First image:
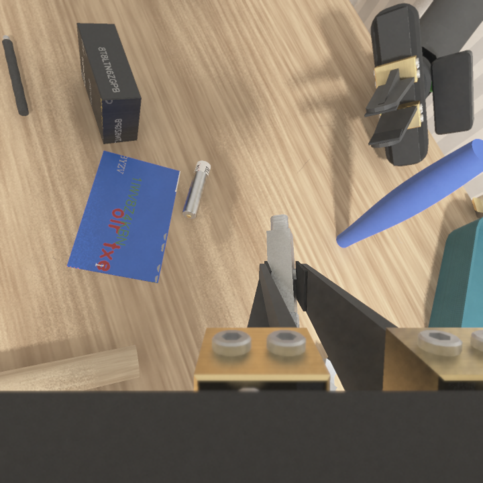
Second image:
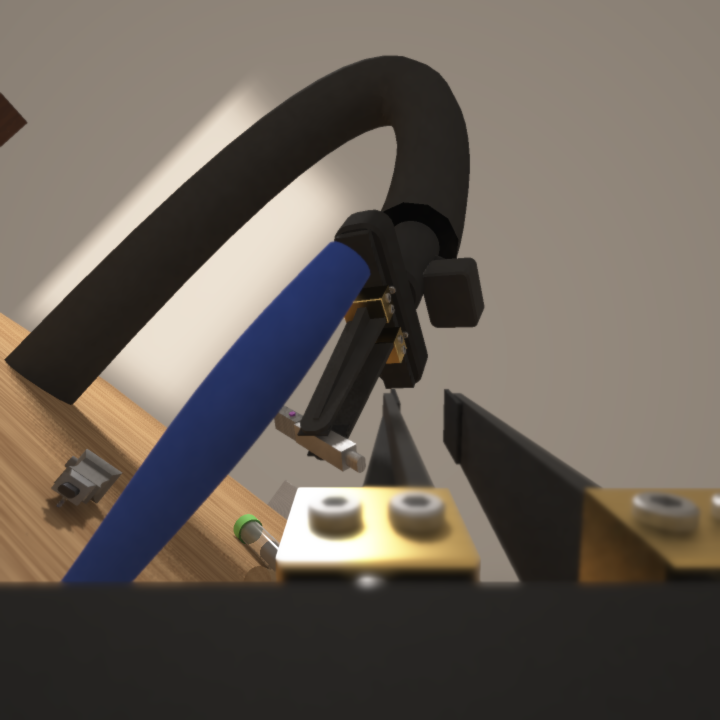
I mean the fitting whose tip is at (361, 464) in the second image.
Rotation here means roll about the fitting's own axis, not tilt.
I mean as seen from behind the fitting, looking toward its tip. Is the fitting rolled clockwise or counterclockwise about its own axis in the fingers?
counterclockwise
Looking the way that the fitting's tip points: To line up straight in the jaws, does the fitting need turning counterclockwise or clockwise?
clockwise
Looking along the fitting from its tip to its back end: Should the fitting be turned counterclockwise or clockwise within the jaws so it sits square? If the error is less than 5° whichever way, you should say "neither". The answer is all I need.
counterclockwise
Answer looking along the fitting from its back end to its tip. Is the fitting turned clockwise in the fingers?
no
